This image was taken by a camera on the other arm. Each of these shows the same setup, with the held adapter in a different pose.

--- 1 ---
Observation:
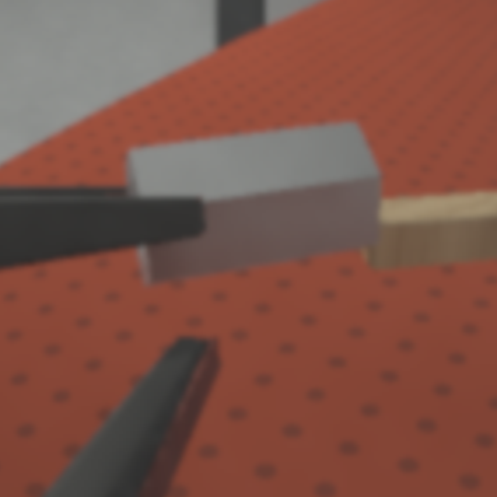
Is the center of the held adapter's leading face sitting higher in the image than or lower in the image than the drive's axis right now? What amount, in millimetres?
11.1 mm higher
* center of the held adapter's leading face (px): x=356, y=187
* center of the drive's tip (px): x=362, y=235
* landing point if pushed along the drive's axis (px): x=370, y=186
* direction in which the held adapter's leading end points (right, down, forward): [0.90, -0.15, 0.40]

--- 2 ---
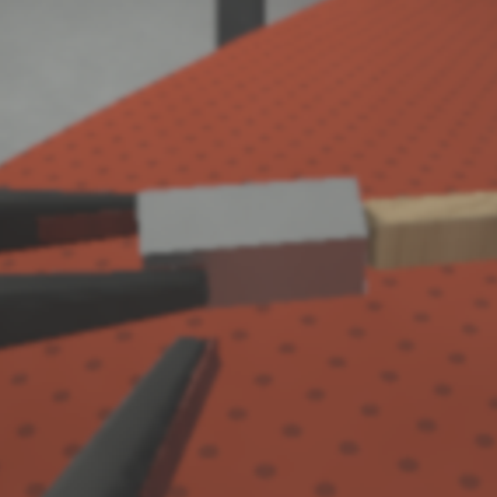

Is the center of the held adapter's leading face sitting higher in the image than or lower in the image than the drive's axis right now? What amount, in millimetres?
0.0 mm
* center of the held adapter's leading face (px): x=353, y=236
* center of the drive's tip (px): x=362, y=235
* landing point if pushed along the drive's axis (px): x=362, y=235
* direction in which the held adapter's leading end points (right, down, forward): [0.96, -0.08, 0.28]

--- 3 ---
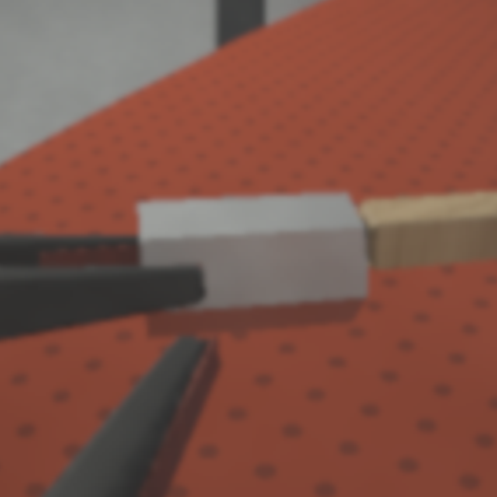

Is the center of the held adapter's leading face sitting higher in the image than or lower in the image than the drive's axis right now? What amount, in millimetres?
5.0 mm lower
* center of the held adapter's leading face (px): x=351, y=258
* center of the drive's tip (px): x=362, y=235
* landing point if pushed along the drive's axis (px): x=363, y=257
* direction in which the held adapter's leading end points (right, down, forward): [0.94, -0.05, 0.32]
